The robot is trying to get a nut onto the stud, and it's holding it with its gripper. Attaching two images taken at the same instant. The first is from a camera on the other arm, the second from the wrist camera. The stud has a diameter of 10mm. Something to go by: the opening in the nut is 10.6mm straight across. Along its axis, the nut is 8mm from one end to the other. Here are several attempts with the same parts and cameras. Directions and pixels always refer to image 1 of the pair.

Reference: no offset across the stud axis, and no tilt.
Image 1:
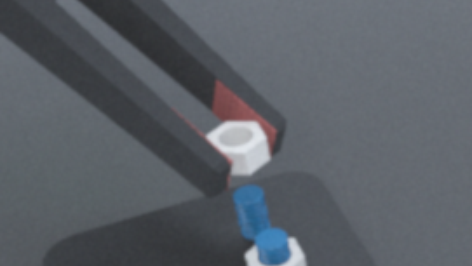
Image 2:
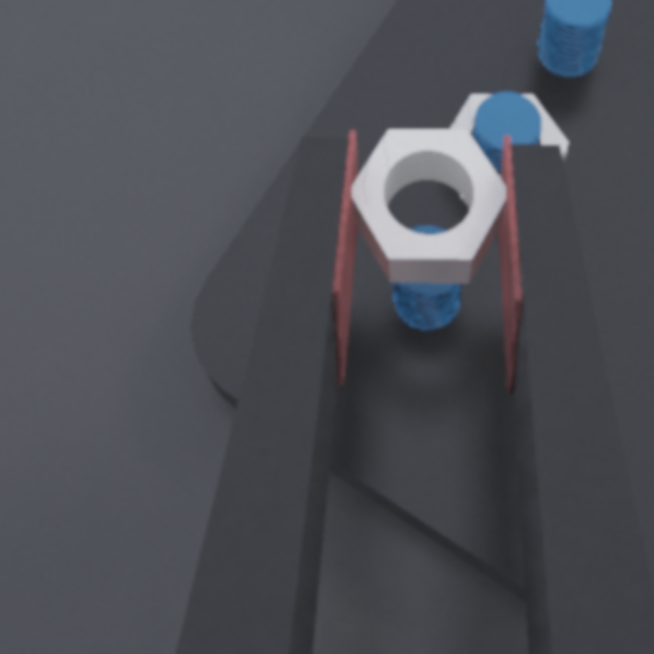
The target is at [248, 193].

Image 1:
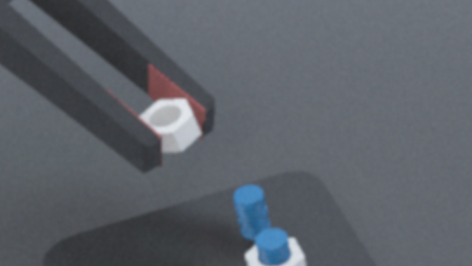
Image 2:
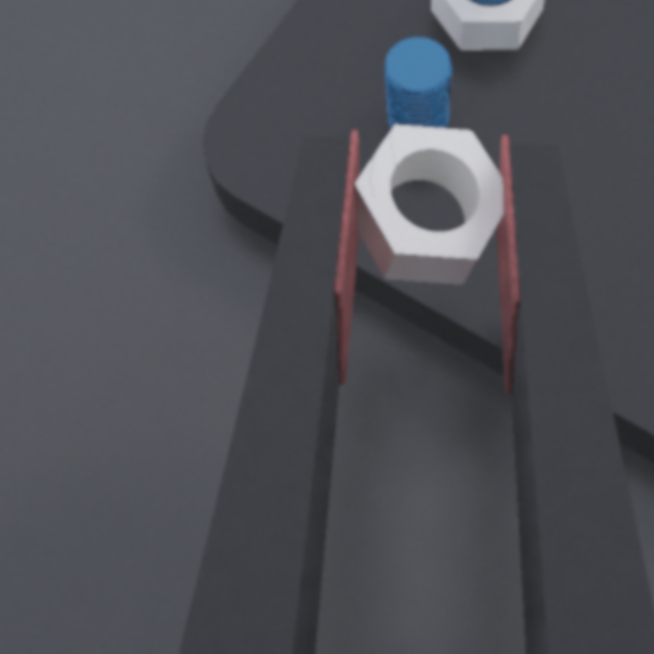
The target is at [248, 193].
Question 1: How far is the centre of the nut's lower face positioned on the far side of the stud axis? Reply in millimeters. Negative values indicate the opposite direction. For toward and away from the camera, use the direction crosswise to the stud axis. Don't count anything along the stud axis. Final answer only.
+23.7
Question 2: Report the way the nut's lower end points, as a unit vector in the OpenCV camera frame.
[0.13, 0.63, 0.77]

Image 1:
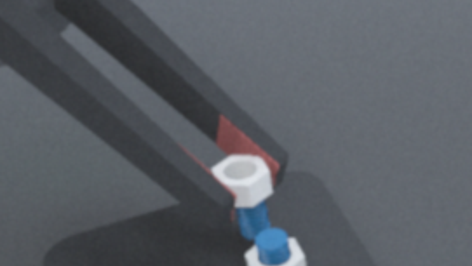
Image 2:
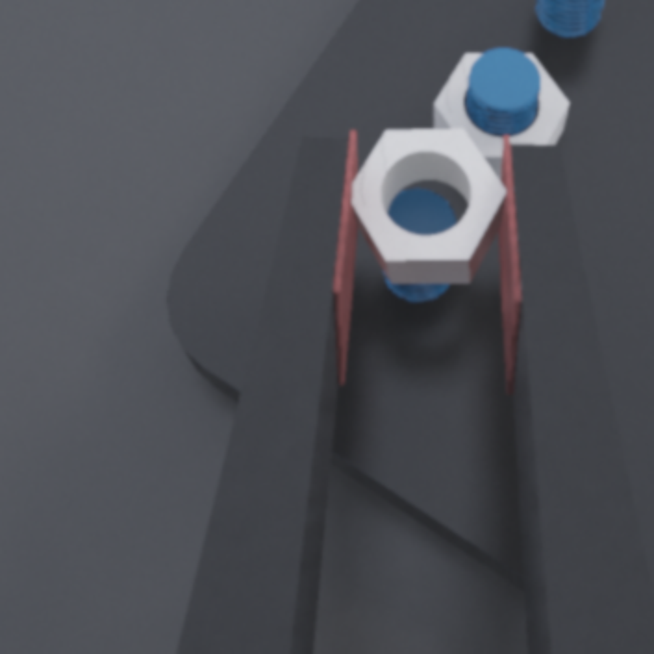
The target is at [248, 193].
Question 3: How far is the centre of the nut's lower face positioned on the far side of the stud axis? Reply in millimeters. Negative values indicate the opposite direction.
-0.8
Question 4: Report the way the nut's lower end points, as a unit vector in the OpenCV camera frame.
[0.01, 0.76, 0.65]

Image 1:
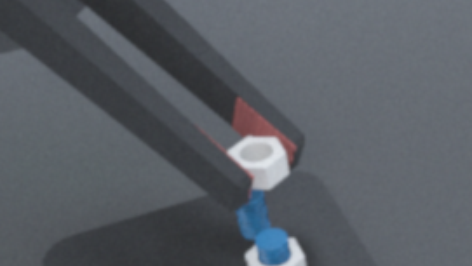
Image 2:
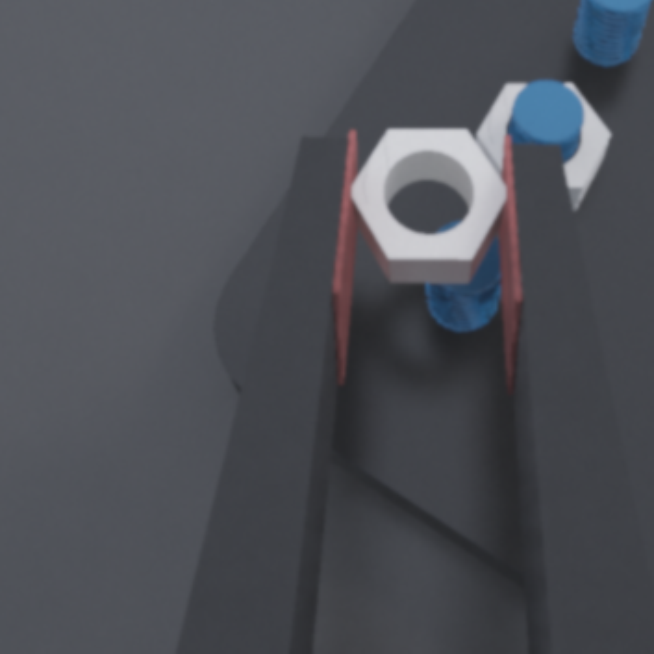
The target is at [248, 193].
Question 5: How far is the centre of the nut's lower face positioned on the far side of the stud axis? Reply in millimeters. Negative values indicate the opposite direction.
+1.2
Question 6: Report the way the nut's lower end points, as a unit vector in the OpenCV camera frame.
[0.03, 0.72, 0.69]
